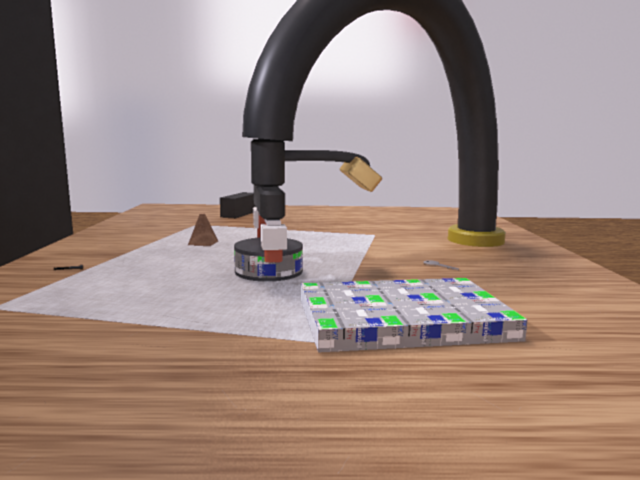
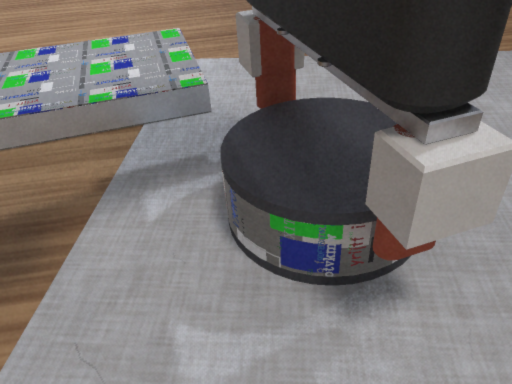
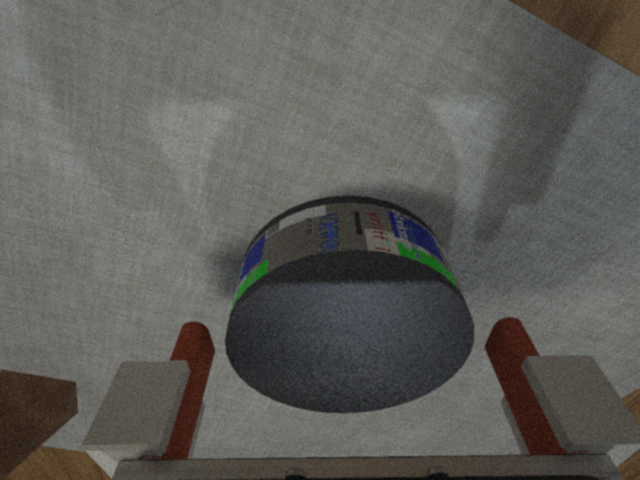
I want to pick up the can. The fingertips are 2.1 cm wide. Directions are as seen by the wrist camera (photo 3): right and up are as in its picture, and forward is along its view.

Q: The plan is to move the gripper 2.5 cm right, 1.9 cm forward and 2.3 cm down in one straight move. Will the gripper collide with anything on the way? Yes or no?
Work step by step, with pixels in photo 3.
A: Path of the gripper's tip: (350, 336) to (406, 380)
Height above the table: 2.8 cm to 2.8 cm
After 1.2 cm, a finger hits the can at (230, 361).
Answer: Yes

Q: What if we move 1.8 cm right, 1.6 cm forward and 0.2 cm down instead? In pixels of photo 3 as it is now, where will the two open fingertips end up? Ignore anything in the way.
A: (268, 333) and (514, 330)

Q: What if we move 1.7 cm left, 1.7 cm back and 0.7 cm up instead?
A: (142, 329) and (458, 325)

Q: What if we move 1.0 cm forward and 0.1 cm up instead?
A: (220, 328) and (476, 325)

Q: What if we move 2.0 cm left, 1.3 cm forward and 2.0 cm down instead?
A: (172, 377) and (422, 374)

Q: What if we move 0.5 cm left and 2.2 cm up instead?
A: (200, 278) and (475, 274)

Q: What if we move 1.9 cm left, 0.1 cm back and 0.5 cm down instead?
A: (158, 352) and (435, 348)
